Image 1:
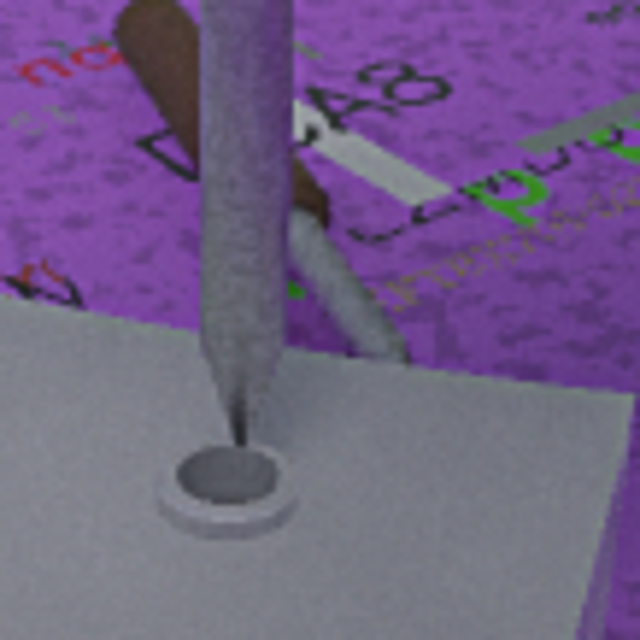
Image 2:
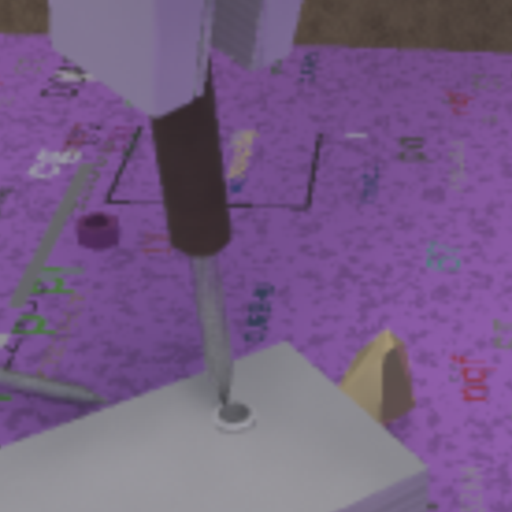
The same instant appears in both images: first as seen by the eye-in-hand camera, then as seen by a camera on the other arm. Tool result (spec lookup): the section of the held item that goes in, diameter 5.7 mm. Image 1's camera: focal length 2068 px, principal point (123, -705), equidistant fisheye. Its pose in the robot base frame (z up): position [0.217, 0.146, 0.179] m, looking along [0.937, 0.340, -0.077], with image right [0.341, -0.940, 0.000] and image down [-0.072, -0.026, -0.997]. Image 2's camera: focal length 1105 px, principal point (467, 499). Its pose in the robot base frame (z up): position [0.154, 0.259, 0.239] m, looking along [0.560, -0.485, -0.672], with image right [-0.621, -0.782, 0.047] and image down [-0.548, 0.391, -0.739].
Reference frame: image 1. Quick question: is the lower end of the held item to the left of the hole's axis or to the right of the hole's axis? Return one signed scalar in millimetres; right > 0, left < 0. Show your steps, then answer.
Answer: Tip at (241, 443), hole at (228, 475)
Gap along the axis ≈ 0.2 mm
Pushed straight in, it lands at (241, 445)
Its miss has a component of 11.9 px right
Scale that way ≈ 15.49 px/mm
Offset = 11.9 / 15.49 = 0.8 mm
Final answer: 0.8

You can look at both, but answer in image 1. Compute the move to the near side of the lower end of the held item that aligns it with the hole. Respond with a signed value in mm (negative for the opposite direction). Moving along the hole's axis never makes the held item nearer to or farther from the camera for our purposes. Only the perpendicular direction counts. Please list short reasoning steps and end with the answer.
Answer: Image 1: tip at (241, 443), hole at (228, 475)
Image 2: tip at (225, 404), hole at (234, 413)
Let g be the gap along the axis, d the offset away from image 1's camera, and s the offset to the right in image 1
s ≈ 0.8 mm
In image 1 it looks 2.2 mm out along the axis: 0.8 g + 0.6 d = 2.2
In image 2 it looks -1.7 mm across the axis (right is positive): -0.67 d + 0.74 s = -1.7
Solving: g = 0.2 mm, d = 3.4 mm
Final answer: 3.4

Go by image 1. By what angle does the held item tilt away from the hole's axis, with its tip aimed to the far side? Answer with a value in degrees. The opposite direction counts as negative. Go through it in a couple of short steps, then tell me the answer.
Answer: If it were straight, the held item would be seen about 54° from end-on
It's seen about 55° from end-on
Its top leans 55 - 54 = 1° to the far side, so its tip points to the near side
Final answer: -1
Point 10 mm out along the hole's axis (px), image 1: (231, 351)
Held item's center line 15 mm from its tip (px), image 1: (244, 254)
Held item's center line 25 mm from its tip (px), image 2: (210, 302)
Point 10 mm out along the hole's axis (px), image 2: (229, 373)
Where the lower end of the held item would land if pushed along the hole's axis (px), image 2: (225, 404)
